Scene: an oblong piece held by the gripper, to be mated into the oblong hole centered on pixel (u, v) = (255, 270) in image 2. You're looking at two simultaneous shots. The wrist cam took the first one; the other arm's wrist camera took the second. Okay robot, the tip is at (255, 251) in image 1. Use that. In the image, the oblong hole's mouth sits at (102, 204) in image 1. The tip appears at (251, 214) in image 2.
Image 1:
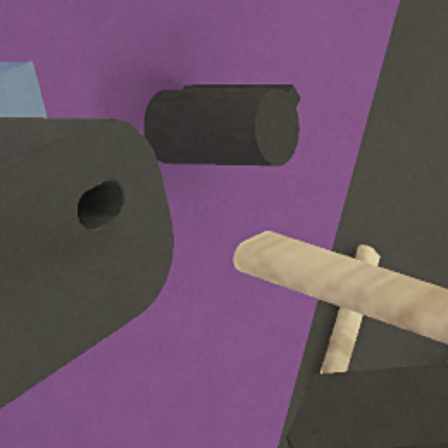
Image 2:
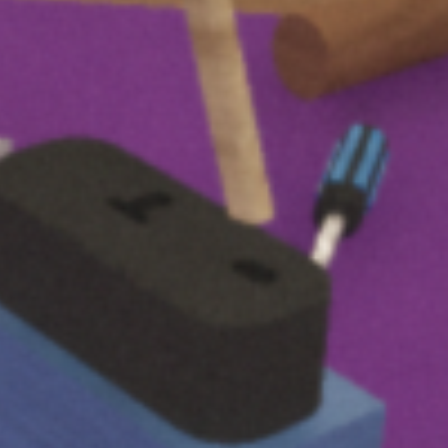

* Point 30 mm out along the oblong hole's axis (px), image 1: (283, 211)
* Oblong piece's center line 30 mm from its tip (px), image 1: (419, 306)
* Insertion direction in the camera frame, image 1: [-0.93, -0.03, 0.36]
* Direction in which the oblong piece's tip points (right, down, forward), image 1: [-0.85, -0.24, 0.47]
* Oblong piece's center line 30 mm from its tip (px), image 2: (214, 37)
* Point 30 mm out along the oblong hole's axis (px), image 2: (265, 108)
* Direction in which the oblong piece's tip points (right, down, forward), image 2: [0.23, 0.83, 0.51]
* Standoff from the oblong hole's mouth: 17.6 mm
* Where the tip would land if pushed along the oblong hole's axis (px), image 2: (245, 309)
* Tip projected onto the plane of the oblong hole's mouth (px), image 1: (155, 246)
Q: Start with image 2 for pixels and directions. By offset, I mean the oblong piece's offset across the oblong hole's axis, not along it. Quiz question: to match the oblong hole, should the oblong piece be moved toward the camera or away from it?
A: Away from it
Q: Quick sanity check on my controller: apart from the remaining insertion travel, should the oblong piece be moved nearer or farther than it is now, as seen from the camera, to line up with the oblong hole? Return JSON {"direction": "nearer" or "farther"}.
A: {"direction": "farther"}
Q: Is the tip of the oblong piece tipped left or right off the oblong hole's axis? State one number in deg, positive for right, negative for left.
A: 14
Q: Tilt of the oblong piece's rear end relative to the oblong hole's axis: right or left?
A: Left
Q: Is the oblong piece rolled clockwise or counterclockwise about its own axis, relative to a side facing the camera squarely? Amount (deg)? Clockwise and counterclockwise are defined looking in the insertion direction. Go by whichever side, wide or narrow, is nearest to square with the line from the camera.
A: Can't tell exactly from this view: somewhere between 7° counterclockwise and 46° counterclockwise. I'd look again from closer, or from another side.
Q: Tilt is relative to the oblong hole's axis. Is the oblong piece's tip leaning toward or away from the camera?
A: It's leaning toward the camera.
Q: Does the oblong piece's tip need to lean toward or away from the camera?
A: It needs to lean away from the camera.
